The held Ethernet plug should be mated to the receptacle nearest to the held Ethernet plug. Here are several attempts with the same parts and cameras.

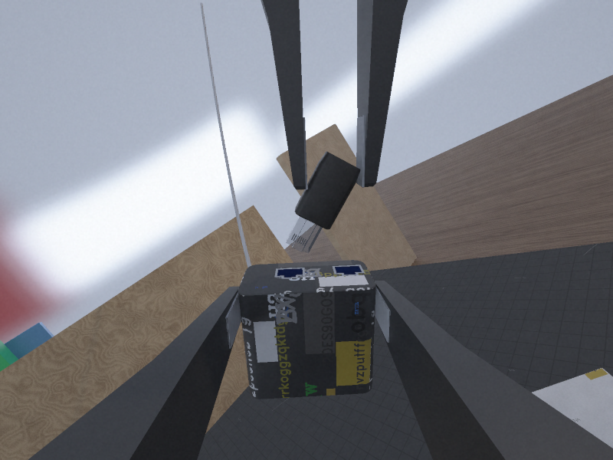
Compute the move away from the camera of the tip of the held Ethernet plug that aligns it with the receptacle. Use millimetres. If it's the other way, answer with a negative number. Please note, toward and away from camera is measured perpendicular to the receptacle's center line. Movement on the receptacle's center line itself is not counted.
-0.1
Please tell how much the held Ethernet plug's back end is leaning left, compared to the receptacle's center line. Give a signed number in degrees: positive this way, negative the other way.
-29.1
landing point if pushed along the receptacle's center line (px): (298, 271)

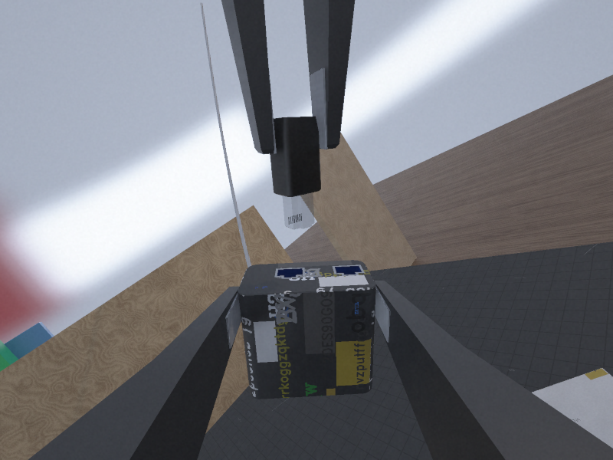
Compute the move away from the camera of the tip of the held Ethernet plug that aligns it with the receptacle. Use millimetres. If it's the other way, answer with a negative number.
+5.3
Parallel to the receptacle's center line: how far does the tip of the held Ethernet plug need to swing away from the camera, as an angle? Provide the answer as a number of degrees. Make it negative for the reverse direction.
-2.2
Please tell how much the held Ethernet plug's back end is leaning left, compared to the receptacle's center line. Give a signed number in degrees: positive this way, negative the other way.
+1.4
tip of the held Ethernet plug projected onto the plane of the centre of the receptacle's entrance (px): (302, 276)

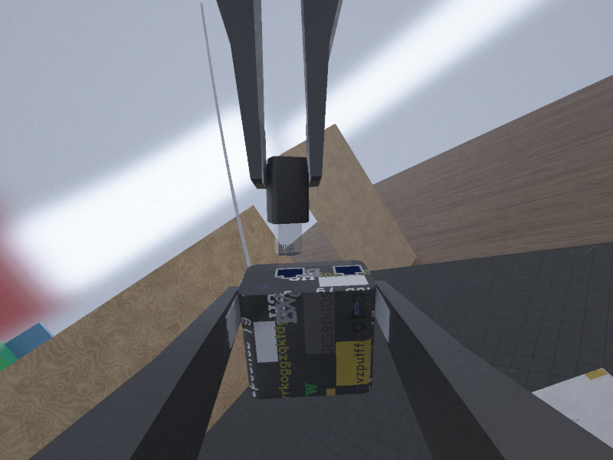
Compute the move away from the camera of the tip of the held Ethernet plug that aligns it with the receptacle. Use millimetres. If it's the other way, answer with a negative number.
0.0
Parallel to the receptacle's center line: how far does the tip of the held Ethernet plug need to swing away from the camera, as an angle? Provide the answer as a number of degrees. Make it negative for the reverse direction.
+10.5
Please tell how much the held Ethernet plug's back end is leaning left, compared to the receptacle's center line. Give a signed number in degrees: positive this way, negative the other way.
-2.2
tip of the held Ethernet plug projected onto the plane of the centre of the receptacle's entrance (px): (289, 272)

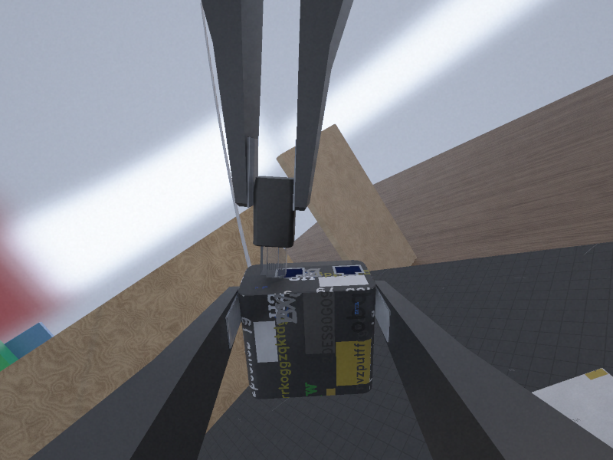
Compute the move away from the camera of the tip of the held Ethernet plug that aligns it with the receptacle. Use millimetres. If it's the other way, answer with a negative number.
+3.7
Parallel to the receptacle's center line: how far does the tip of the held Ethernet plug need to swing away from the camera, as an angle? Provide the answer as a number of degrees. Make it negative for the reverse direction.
+2.7
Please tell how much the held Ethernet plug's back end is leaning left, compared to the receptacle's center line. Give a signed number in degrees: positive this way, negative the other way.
-5.4
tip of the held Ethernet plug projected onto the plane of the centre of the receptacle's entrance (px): (273, 276)

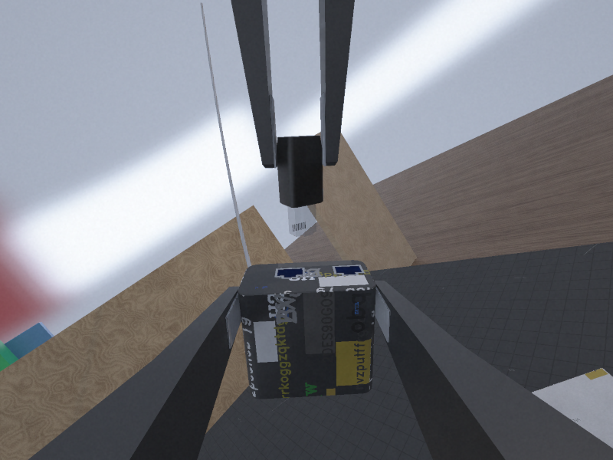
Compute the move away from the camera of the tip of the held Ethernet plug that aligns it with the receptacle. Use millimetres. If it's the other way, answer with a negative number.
-4.8
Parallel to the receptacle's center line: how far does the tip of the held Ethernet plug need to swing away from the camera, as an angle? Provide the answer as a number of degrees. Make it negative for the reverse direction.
-2.6
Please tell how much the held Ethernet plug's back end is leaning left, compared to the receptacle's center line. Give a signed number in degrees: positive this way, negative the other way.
+0.2
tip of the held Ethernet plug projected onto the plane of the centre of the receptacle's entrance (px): (304, 267)

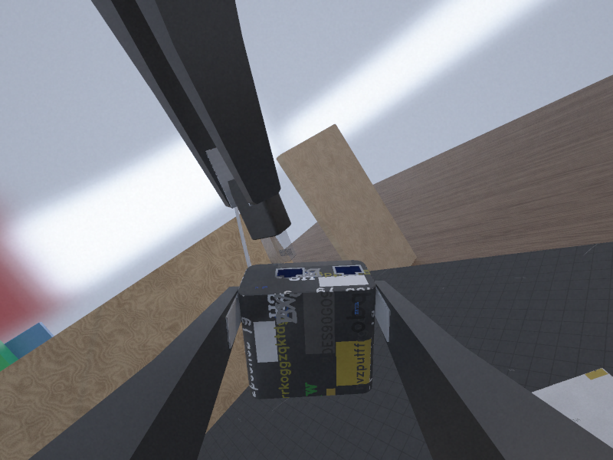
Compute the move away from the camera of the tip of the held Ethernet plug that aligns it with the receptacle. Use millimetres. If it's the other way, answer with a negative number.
-3.5
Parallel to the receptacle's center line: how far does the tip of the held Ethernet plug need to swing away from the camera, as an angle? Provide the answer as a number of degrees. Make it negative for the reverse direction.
+2.2
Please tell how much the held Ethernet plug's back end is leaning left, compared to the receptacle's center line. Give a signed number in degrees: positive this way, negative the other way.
+18.7
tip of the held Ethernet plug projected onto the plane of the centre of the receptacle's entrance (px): (284, 269)

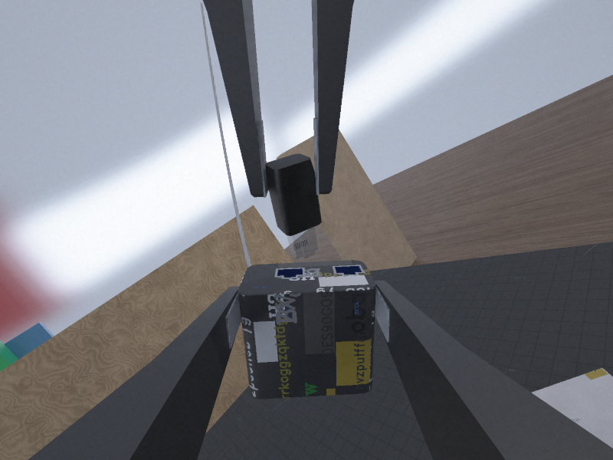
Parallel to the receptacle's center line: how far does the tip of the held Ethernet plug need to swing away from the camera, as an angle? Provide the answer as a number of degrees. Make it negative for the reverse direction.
-13.7
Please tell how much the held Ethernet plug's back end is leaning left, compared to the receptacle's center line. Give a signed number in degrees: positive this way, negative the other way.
+7.3
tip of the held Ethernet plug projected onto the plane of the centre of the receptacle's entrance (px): (305, 271)

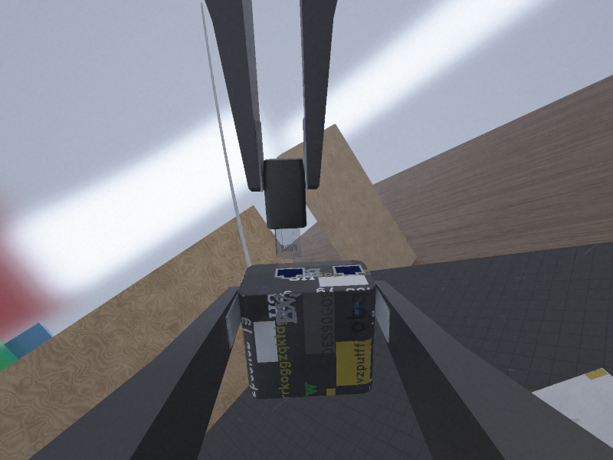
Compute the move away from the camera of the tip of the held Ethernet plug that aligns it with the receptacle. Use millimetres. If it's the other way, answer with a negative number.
0.0
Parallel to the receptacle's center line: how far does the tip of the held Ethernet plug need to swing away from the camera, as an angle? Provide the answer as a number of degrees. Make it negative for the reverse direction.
0.0
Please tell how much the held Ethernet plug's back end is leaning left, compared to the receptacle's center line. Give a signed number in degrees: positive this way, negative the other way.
0.0
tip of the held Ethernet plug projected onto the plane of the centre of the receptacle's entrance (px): (290, 272)
